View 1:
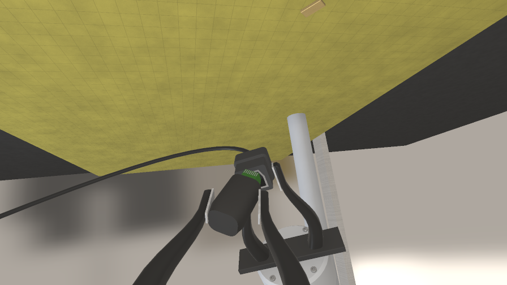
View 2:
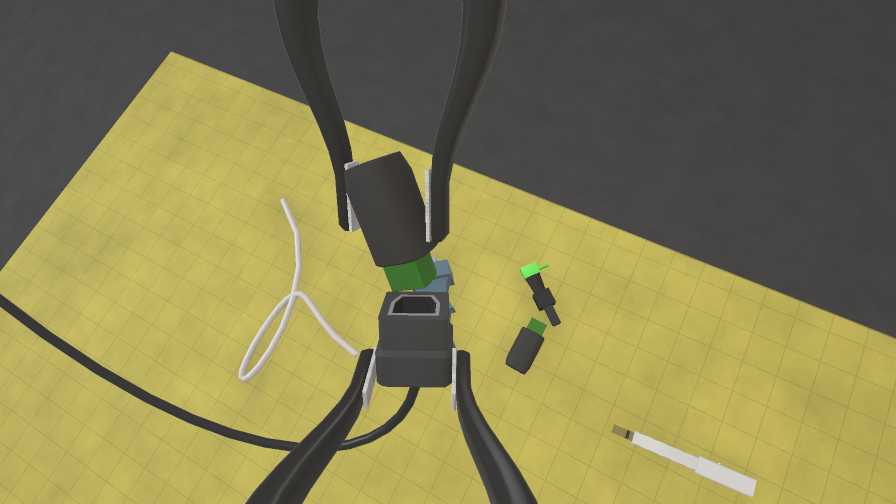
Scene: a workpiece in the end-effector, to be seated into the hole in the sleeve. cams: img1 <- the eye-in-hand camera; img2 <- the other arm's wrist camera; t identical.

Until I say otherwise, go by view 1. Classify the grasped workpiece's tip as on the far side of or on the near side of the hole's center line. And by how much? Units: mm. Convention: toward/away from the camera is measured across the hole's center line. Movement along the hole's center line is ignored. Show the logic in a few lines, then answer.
View 1: tip at (251, 178), hole at (253, 180)
View 2: tip at (417, 282), hole at (415, 304)
Let g be the gap along the axis, d the offset away from view 1's camera, and s the offset to the right in view 1
s ≈ -1.8 mm
In view 1 it looks -1.6 mm out along the axis: 0.55 g + 0.83 d + 0.01 s = -1.6
In view 2 it looks 7.2 mm out along the axis: 0.9 g - 0.39 d - 0.21 s = 7.2
Solving: g = 5.2 mm, d = -5.4 mm
Answer: near side, 5.4 mm

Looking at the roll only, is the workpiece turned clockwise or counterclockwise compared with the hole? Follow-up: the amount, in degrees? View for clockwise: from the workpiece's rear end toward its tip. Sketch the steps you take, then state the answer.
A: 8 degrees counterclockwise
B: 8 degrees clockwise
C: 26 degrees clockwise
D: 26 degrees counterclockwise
Across its tip, its midline runs from (241, 175) to (260, 181)
Matched to the hole, that would run from (242, 178) to (260, 177)
So it's rolled about 26° clockwise
Answer: C

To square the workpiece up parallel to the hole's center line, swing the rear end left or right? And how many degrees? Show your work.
Tip at (251, 178)
30 mm back along its center line: (231, 209)
If it were straight, that would be at (249, 209)
The difference has a component of 17.9 px left
At about 1.87 px/mm, that's 17.9 / 1.87 = 9.6 mm
Its rear end leans asin(9.6 / 30) = 19° that way, so its tip points right
Answer: right, 19 degrees

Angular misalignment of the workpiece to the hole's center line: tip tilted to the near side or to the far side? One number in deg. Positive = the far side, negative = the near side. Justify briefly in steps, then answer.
Tip at (251, 178)
30 mm back along its center line: (231, 209)
If it were straight, that would be at (249, 209)
The difference has a component of 3.2 px to the far side
At about 1.49 px/mm, that's 3.2 / 1.49 = 2.1 mm
Its rear end leans asin(2.1 / 30) = 4° that way, so its tip points to the near side
Answer: -4
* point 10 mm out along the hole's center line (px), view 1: (253, 189)
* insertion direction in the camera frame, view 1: [0.03, -0.43, 0.90]
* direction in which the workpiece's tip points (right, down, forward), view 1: [0.35, -0.45, 0.82]
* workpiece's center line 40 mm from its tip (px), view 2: (373, 164)
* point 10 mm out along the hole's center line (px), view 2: (414, 275)
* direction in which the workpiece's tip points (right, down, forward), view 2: [0.32, 0.91, 0.27]
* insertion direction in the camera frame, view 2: [0.00, 0.94, 0.35]
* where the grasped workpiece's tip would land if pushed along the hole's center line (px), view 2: (417, 296)
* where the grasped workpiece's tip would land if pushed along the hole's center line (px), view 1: (251, 173)
